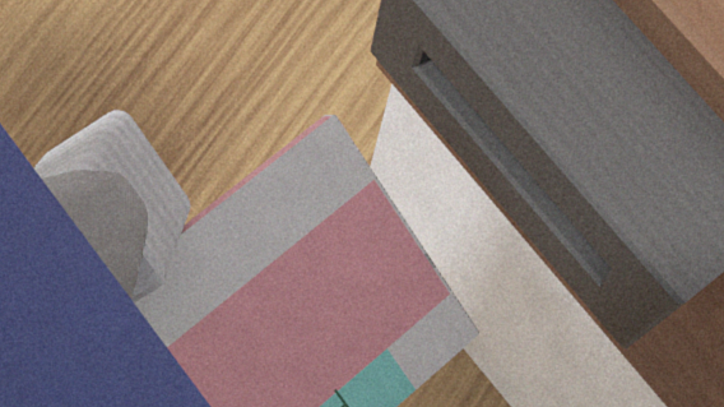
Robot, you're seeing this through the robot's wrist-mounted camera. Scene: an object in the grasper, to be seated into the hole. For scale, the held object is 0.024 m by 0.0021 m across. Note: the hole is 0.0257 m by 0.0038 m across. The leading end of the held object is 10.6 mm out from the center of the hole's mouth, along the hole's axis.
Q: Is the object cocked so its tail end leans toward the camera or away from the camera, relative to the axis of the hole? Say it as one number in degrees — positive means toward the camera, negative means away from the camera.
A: +1.1
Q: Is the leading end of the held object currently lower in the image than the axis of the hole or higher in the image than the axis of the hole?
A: higher
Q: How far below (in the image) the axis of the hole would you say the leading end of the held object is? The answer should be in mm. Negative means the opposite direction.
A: -1
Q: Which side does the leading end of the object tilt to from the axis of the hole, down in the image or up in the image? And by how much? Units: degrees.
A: up, 3.0 degrees
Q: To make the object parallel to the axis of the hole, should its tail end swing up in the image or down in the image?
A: up
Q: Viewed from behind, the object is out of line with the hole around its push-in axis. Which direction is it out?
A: Clockwise
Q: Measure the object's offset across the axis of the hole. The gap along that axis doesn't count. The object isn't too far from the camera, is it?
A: Yes, it is.
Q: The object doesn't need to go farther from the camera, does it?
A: No, it doesn't.
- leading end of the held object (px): [405, 226]
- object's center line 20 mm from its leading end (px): [230, 371]
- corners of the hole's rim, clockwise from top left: [420, 50], [610, 269], [598, 282], [414, 68]
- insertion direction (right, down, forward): [0.78, -0.58, 0.23]
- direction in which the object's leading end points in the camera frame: [0.74, -0.62, 0.25]
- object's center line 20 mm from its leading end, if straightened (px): [222, 361]
